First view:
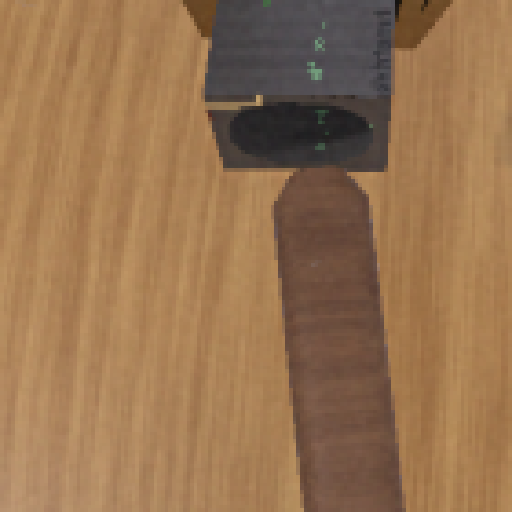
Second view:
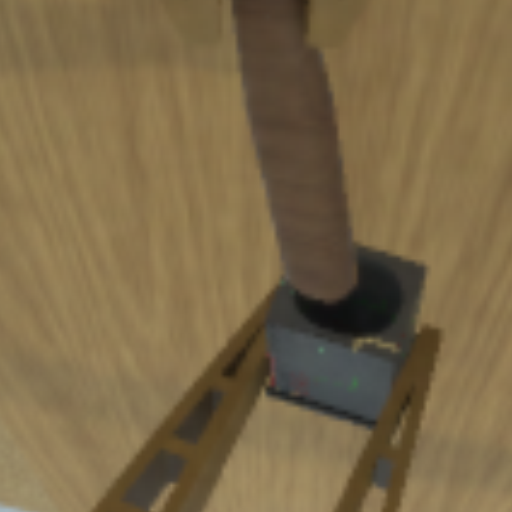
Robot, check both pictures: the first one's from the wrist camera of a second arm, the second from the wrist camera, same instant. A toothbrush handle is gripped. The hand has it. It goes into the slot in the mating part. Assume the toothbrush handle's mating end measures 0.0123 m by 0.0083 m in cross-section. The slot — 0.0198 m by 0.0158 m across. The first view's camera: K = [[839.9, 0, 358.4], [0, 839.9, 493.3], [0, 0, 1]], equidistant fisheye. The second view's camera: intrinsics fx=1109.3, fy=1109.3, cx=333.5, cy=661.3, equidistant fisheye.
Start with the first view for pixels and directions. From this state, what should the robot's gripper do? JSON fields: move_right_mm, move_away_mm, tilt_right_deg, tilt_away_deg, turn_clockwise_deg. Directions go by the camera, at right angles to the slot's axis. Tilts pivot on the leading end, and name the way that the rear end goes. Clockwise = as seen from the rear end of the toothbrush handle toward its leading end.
{"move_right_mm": -2.6, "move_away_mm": 4.2, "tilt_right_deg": -9, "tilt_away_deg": -7, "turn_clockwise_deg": -3}
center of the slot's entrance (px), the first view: (300, 134)
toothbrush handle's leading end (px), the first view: (317, 175)
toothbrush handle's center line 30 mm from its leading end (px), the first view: (342, 406)
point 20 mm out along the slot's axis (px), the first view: (290, 268)
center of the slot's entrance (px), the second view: (347, 292)
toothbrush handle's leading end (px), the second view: (323, 287)
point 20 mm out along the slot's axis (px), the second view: (349, 243)
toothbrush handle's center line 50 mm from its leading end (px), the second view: (285, 81)
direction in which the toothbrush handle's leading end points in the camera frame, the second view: [0.09, 0.25, 0.96]
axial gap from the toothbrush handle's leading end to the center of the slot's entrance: 0.0085 m
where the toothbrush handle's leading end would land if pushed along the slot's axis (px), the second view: (323, 307)
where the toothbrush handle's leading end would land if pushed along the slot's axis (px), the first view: (321, 119)
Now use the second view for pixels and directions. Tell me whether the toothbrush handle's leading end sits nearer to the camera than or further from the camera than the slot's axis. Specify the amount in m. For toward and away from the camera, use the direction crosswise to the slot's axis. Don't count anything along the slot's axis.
nearer, 0.0029 m
